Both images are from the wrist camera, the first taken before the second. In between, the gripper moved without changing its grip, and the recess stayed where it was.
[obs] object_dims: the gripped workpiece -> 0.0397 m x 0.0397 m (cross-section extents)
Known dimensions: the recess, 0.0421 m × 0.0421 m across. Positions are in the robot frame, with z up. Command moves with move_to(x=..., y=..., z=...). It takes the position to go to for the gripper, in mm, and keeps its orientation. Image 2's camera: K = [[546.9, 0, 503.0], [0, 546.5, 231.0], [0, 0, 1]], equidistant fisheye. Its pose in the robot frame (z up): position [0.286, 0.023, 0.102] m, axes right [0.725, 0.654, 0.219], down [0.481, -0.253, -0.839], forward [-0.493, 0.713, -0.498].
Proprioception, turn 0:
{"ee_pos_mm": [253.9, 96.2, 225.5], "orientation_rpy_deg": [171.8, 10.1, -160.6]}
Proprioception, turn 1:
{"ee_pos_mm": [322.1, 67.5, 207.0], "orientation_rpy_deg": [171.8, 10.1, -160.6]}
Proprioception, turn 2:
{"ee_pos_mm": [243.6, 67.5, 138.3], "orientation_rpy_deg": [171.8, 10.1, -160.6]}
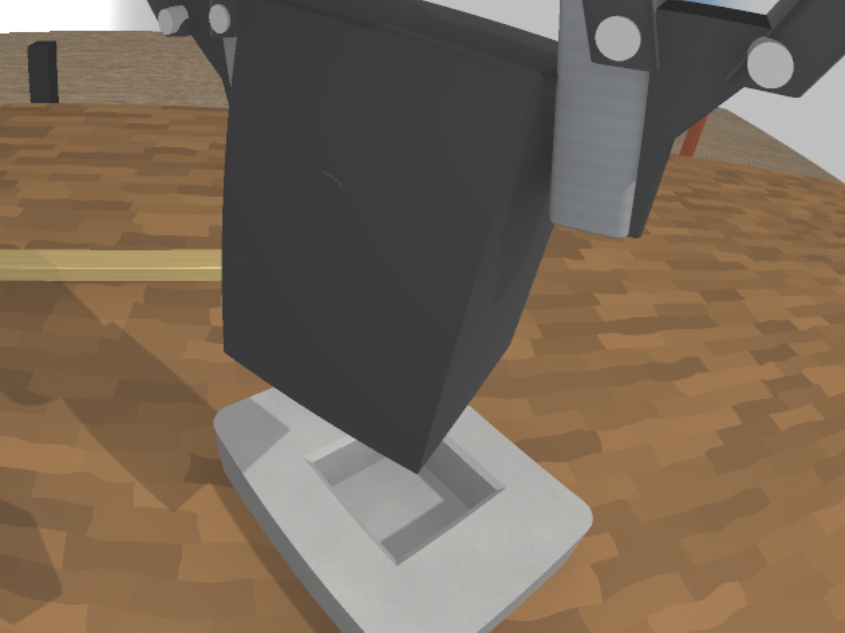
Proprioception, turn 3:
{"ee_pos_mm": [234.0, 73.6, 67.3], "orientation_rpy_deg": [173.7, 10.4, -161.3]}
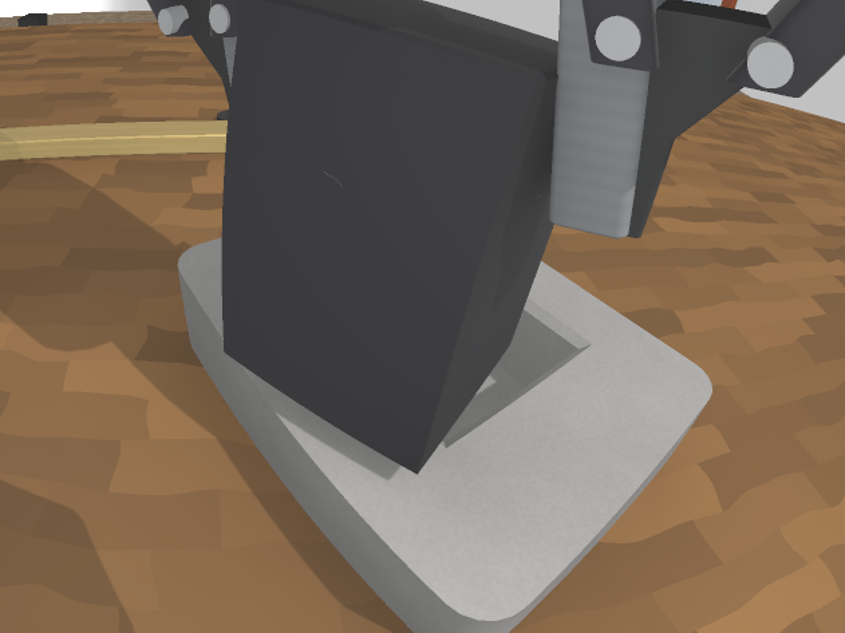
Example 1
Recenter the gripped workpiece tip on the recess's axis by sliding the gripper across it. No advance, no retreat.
move_to(x=232.7, y=95.2, z=67.3)
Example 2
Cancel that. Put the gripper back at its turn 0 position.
move_to(x=253.9, y=96.2, z=225.5)
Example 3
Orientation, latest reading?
[173.7, 10.4, -161.3]
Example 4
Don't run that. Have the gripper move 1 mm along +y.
move_to(x=234.0, y=74.6, z=67.3)
